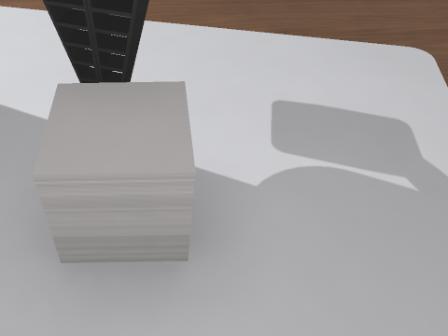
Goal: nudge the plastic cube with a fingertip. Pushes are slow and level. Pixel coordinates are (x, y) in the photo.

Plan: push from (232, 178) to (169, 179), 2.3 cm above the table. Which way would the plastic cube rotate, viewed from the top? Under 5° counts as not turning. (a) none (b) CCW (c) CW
a
